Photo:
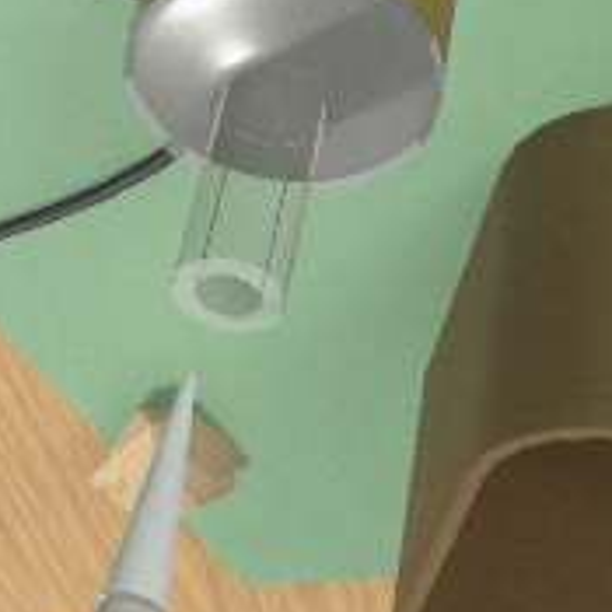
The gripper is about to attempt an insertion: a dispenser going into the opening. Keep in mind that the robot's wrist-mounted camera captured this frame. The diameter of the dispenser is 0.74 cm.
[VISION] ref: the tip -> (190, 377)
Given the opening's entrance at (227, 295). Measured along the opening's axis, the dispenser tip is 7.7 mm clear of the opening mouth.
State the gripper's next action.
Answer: Shift the dispenser 2.0 mm right and 7.3 mm to the near side. Then push it straight in.
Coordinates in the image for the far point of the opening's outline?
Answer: (222, 315)
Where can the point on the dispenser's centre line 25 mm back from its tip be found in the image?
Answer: (144, 559)
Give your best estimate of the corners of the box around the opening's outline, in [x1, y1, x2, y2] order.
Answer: [194, 274, 260, 316]
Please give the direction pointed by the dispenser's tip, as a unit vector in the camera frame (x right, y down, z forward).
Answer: [0.26, -0.79, 0.56]
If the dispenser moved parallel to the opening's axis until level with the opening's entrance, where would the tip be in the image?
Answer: (202, 327)
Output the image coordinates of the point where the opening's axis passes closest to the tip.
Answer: (215, 346)
